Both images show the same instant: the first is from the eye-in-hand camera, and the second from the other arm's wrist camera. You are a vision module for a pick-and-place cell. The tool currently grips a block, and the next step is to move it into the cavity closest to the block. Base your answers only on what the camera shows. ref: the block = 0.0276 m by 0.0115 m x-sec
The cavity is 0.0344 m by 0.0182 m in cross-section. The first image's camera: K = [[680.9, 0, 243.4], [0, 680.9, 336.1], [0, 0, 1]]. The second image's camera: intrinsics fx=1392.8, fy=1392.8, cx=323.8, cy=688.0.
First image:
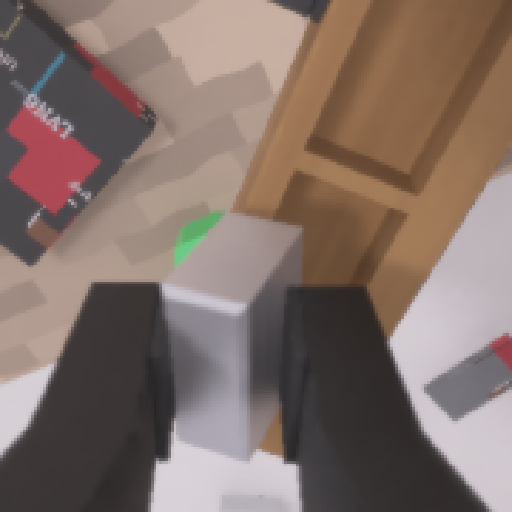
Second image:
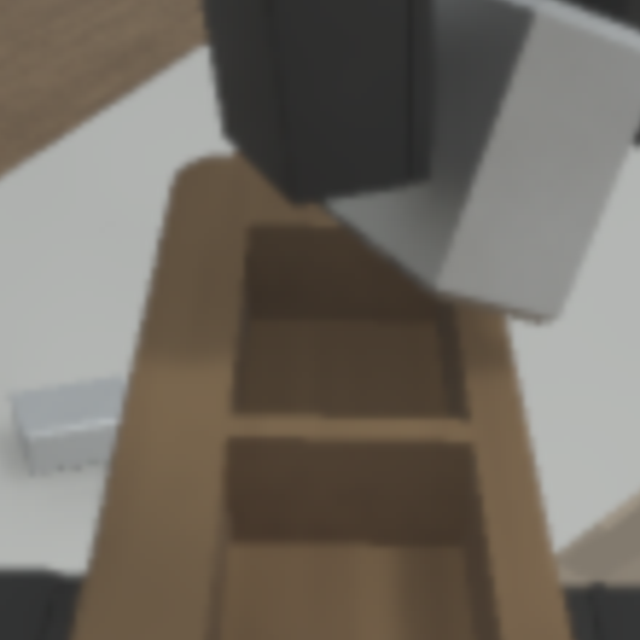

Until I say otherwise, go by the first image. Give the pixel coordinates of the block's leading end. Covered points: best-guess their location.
(266, 296)
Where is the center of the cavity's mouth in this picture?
(303, 287)
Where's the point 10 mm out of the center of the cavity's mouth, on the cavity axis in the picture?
(305, 321)
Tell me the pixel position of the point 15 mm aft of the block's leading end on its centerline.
(225, 355)
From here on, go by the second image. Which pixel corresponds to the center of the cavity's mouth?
(347, 311)
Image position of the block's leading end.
(417, 259)
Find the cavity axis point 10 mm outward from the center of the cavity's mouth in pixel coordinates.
(352, 194)
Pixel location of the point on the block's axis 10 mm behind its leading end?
(460, 137)
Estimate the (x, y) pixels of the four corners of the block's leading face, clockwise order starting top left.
(311, 201), (402, 226), (537, 324), (436, 299)
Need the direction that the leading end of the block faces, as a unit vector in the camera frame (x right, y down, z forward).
[-0.32, 0.83, 0.45]
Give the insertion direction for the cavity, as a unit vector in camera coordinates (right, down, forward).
[-0.02, 0.75, 0.67]
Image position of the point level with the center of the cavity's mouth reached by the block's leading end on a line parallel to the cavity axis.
(414, 304)
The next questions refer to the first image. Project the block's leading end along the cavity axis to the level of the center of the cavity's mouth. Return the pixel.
(266, 283)
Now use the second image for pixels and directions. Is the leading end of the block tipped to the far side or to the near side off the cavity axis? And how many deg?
14° to the near side
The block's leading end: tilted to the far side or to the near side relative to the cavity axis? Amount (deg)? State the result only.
14° to the near side
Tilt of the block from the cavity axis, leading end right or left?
Left
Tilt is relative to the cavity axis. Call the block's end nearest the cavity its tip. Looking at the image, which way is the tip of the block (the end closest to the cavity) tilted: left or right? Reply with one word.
left
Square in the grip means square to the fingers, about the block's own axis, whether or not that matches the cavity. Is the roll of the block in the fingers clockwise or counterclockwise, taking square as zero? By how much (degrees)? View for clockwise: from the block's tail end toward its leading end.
2° counterclockwise
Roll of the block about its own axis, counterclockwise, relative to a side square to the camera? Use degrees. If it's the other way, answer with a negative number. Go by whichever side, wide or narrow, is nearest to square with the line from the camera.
30
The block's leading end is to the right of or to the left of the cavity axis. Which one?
Right
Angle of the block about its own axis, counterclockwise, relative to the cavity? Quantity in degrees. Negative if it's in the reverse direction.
21
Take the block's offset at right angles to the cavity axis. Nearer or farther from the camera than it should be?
farther
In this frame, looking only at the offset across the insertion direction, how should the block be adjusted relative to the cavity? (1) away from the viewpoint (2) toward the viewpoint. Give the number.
2
